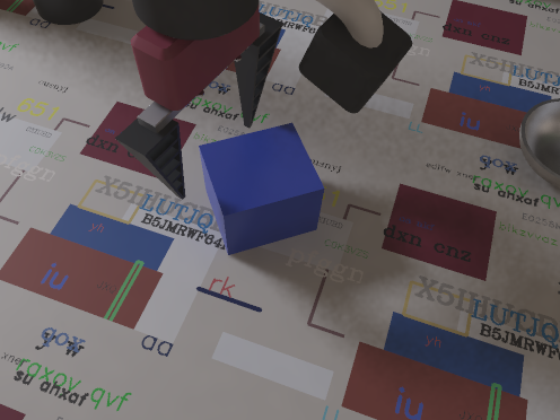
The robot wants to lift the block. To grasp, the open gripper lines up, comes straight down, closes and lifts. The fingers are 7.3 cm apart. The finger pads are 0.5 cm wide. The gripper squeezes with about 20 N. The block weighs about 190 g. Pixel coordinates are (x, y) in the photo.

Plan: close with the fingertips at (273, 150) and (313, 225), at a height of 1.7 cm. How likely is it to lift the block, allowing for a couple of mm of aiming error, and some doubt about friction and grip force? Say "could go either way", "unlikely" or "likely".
likely
